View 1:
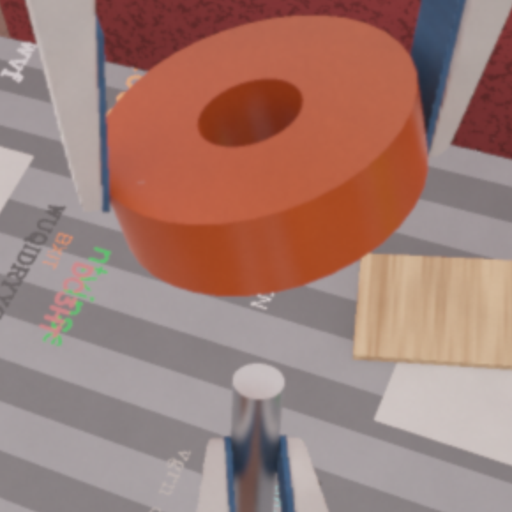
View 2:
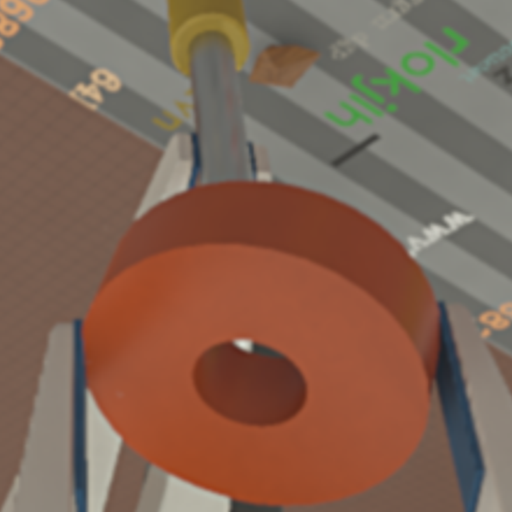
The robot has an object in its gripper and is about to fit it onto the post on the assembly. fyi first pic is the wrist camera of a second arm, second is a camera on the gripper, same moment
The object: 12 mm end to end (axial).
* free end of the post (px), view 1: (258, 381)
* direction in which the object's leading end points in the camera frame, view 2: [0.27, -0.64, 0.72]
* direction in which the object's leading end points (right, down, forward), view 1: [0.30, 0.62, 0.72]
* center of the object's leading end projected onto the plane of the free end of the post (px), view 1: (260, 349)

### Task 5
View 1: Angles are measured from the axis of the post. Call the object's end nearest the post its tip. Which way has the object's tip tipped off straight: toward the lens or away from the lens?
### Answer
Away from the lens, by 6.1°.

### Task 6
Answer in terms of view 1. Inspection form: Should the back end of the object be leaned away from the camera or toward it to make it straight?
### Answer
The back end should be leaned 6.1° away from the camera.
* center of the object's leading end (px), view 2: (269, 316)

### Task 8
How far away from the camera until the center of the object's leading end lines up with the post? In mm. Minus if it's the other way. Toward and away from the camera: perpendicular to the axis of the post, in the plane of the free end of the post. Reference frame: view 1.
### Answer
-6.7

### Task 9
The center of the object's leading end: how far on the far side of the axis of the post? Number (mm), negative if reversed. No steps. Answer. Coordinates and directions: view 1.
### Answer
6.7
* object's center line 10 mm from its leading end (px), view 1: (252, 122)
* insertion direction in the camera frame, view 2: [-0.02, -0.65, 0.76]
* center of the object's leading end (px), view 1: (270, 187)
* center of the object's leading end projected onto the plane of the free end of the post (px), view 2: (249, 178)
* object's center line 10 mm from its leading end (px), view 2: (252, 375)

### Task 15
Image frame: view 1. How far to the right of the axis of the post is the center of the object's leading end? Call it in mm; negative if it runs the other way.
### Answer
0.1
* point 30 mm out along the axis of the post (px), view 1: (269, 198)
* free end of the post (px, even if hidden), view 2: (231, 217)

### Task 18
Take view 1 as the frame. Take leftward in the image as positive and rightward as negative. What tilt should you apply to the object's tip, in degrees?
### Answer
15.3°

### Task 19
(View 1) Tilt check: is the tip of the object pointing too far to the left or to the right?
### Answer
right

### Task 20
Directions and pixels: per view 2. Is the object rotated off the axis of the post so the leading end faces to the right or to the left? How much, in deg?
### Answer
16.4° right
